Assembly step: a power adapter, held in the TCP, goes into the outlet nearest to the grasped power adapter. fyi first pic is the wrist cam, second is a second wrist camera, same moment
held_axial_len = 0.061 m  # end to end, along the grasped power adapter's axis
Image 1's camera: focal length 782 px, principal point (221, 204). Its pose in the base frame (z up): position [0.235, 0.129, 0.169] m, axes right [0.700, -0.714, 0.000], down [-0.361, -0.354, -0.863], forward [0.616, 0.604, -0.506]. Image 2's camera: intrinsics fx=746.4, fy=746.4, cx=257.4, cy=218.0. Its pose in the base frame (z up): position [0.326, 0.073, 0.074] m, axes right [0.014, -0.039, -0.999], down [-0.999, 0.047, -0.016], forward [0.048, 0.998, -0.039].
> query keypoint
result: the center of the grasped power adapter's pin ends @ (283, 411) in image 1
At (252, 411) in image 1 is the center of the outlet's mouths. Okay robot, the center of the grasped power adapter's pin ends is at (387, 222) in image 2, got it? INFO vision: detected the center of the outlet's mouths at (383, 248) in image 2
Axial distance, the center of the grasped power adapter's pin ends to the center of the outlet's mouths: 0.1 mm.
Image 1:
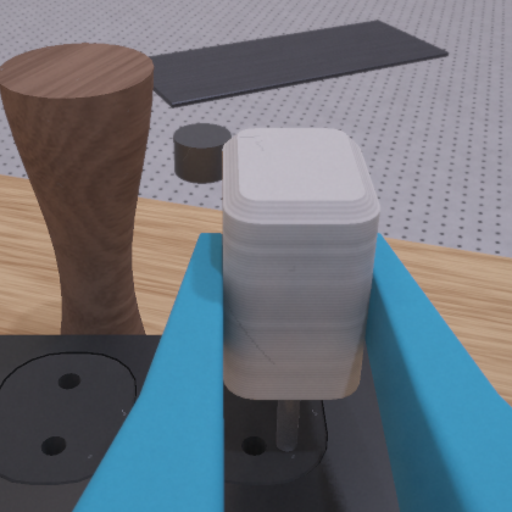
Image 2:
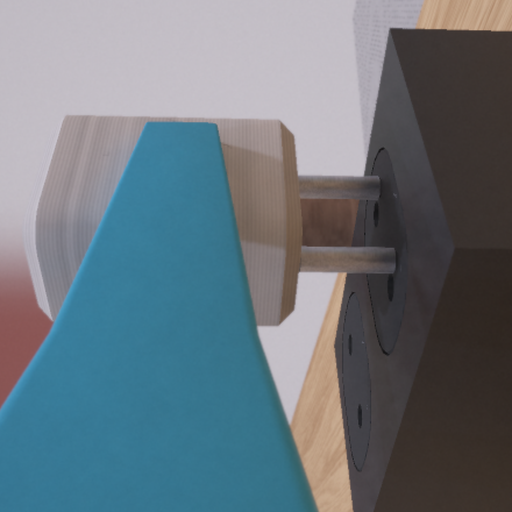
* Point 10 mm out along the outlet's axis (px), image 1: (253, 377)
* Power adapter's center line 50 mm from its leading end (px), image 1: (294, 212)
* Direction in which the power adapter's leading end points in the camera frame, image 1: [0.00, 0.86, 0.51]
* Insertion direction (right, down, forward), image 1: [0.00, 0.86, 0.51]
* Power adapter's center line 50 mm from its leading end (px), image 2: (107, 217)
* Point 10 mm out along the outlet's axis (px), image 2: (329, 248)
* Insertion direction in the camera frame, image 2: [1.00, 0.02, 0.04]
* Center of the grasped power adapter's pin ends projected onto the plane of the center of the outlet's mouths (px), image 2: (388, 222)
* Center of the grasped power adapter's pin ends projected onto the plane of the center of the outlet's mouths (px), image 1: (283, 411)
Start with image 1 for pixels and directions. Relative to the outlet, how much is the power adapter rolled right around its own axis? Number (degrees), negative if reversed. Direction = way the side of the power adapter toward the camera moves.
0.0
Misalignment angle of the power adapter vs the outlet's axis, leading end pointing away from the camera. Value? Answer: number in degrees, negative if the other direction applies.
0.0
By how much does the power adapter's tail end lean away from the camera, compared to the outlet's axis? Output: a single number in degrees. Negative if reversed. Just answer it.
0.0
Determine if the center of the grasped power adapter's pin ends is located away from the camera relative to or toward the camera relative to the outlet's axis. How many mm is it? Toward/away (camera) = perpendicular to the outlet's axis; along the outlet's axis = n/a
Away, 0.6 mm
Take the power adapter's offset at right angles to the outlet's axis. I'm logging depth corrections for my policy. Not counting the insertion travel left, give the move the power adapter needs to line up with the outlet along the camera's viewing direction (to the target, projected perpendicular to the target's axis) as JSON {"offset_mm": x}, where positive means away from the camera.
{"offset_mm": -0.6}
